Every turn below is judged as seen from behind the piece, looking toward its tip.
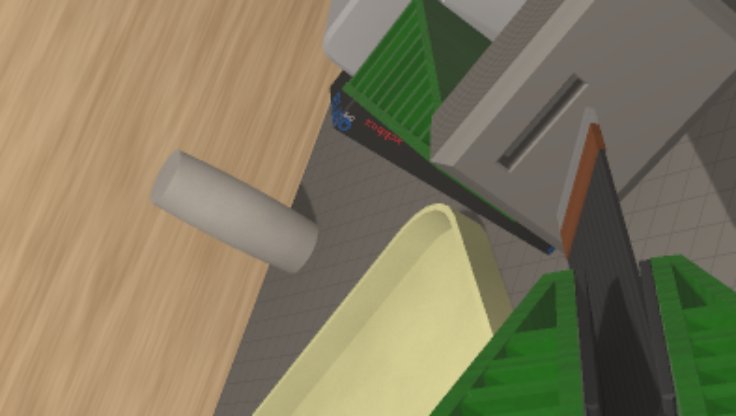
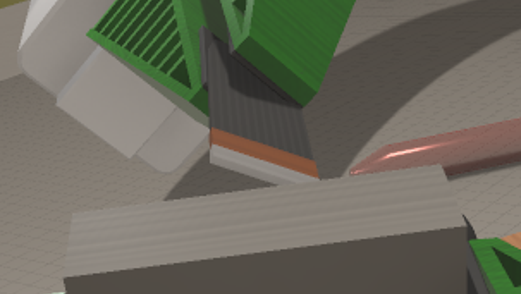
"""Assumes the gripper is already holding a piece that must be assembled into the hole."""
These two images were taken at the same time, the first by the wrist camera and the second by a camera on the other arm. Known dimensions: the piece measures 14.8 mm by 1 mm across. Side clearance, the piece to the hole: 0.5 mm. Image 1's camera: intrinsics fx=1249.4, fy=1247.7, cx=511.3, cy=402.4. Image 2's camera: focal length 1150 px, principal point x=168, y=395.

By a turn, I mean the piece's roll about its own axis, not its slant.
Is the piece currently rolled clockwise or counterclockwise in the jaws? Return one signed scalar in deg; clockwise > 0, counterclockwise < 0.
21
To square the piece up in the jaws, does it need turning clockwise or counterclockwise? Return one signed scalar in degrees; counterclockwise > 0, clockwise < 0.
21
